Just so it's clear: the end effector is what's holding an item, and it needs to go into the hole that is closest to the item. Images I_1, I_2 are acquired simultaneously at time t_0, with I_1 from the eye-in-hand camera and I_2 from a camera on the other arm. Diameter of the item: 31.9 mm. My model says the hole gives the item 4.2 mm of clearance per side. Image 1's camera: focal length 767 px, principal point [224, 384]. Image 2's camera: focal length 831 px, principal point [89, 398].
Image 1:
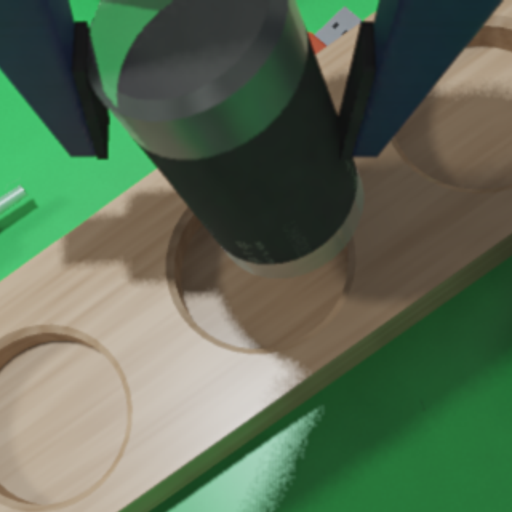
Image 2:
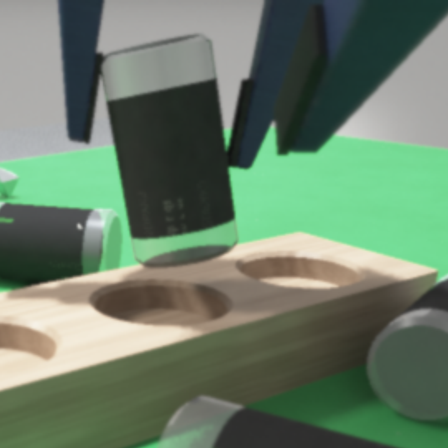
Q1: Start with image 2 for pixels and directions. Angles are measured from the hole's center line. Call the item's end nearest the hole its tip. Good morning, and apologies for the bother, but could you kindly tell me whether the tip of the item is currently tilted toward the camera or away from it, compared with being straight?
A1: Toward
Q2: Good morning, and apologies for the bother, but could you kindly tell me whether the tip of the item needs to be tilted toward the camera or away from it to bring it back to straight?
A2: Away
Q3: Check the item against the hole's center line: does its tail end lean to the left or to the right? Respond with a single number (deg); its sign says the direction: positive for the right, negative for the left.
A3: -12
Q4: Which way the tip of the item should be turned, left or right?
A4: It should be turned to the left.
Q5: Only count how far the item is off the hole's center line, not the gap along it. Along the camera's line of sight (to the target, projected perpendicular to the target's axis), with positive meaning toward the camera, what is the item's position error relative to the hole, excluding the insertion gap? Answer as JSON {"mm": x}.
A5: {"mm": -7.1}
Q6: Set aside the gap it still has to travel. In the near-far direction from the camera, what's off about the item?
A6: It's too far from the camera.
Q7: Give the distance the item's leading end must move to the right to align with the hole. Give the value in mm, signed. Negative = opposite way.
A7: -7.4
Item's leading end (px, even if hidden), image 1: [290, 212]
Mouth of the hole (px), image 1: [258, 260]
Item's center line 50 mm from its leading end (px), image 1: [203, 60]
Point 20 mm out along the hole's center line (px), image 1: [248, 228]
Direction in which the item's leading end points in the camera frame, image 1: [0.35, 0.27, 0.90]
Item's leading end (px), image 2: [187, 255]
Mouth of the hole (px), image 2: [160, 300]
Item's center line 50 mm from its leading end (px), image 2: [159, 83]
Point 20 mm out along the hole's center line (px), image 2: [163, 235]
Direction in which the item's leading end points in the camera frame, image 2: [0.19, 0.93, 0.33]
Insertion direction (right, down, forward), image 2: [-0.01, 0.90, 0.43]
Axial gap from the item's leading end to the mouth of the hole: 12.2 mm
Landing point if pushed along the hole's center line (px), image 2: [184, 294]
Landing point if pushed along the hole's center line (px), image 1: [294, 233]
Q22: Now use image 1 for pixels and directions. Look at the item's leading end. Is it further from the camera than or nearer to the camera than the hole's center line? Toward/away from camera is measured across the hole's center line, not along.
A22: Further
